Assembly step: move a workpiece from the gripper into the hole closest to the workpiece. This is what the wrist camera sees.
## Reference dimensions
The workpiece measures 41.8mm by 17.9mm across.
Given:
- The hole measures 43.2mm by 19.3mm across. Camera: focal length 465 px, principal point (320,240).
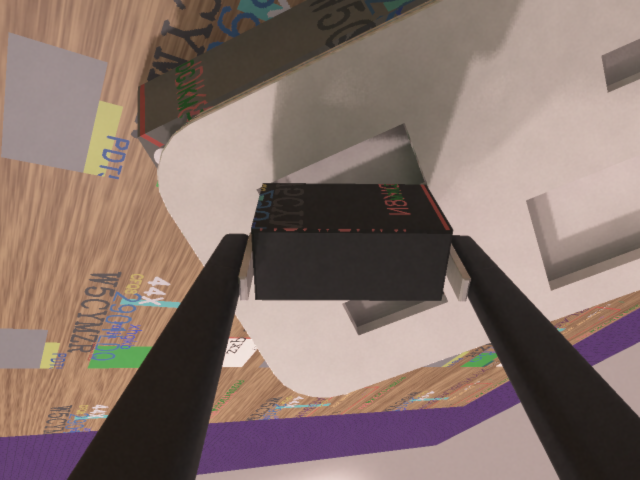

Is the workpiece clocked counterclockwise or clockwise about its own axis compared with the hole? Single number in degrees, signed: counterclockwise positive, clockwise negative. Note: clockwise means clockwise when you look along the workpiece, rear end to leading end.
-25.4

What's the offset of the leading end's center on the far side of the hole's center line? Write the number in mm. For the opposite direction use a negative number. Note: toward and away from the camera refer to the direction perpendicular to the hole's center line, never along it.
+4.7

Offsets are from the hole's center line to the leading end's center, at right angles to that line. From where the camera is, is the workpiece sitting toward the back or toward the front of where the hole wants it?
back

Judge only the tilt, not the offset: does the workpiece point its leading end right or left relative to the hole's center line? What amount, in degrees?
right, 0.5°

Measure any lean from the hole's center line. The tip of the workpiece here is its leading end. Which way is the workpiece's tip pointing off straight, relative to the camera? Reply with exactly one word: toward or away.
toward

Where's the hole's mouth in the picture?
(342,188)

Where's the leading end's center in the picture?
(343,214)

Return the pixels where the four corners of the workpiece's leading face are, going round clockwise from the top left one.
(265,184), (423,185), (415,242), (267,241)

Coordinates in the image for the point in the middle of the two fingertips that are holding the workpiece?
(347,243)

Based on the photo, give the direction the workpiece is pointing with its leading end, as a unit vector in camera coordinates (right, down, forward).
[-0.02, -0.47, 0.88]

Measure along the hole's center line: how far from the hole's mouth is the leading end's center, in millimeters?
7.1 mm

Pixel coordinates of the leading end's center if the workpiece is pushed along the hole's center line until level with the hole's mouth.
(341,204)
